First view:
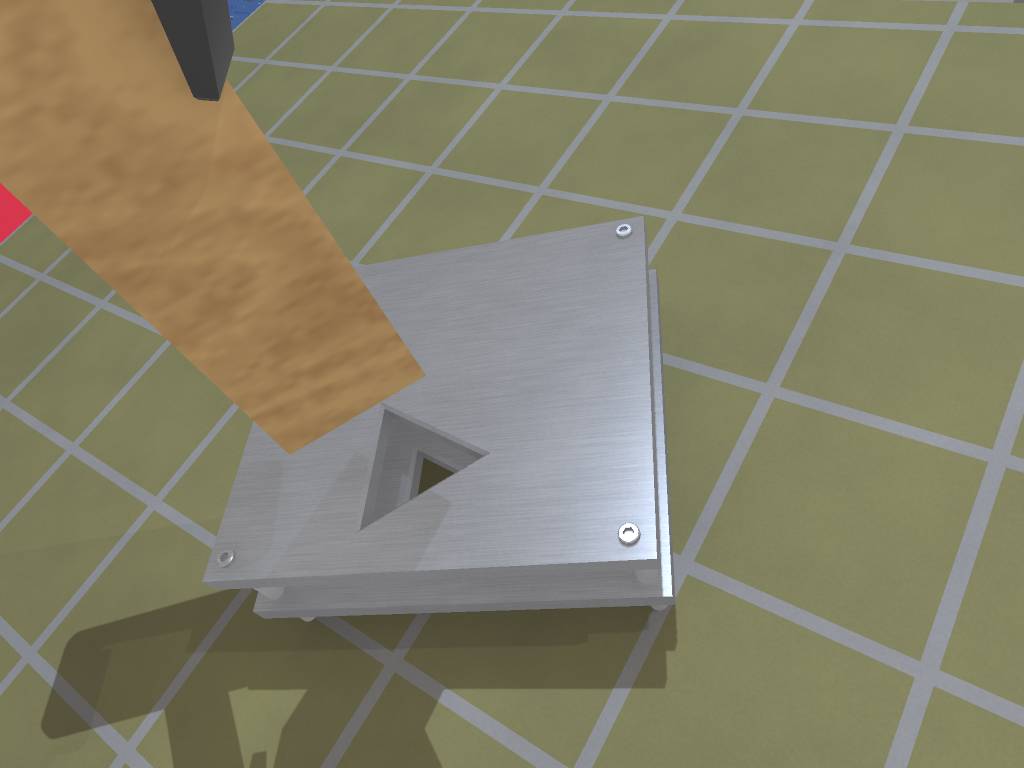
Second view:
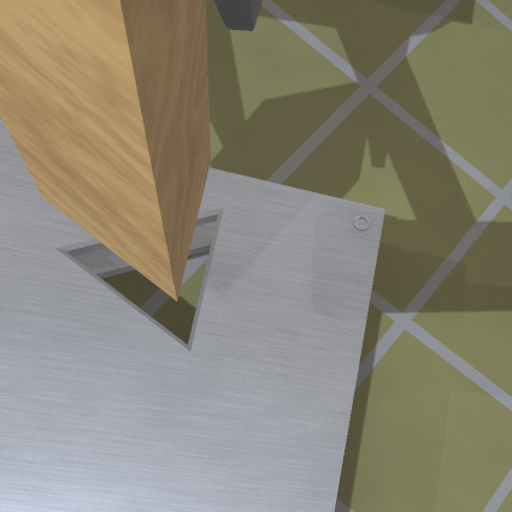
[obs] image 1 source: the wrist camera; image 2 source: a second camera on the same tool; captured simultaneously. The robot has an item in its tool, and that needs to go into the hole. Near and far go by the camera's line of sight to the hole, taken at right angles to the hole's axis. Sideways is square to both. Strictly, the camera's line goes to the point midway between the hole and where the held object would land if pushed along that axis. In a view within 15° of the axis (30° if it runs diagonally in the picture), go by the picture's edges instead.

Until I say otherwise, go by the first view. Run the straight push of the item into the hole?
Yes. It's lined up and straight, so push it straight in.
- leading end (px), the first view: (346,385)
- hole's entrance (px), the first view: (407,460)
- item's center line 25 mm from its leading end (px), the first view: (284,311)
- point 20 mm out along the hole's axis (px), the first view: (371,418)
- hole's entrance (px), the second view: (158,268)
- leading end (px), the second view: (145,218)
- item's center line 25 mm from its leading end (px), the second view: (133,169)
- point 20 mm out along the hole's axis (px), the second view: (152,240)
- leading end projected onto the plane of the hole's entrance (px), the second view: (156,267)
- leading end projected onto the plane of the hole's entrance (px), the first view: (409,460)
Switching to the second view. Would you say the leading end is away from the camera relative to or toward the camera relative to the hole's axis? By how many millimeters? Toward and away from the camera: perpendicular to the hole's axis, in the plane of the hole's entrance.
0.2 mm away
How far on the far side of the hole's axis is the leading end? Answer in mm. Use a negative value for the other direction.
+0.2
